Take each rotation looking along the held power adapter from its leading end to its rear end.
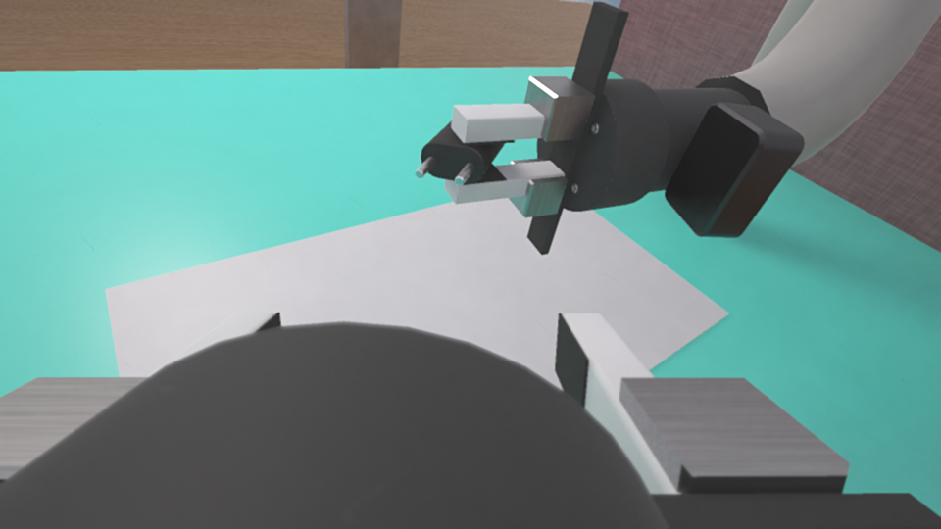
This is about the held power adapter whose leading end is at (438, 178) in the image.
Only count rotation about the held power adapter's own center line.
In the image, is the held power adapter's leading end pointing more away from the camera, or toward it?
toward

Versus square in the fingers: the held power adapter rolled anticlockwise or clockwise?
anticlockwise
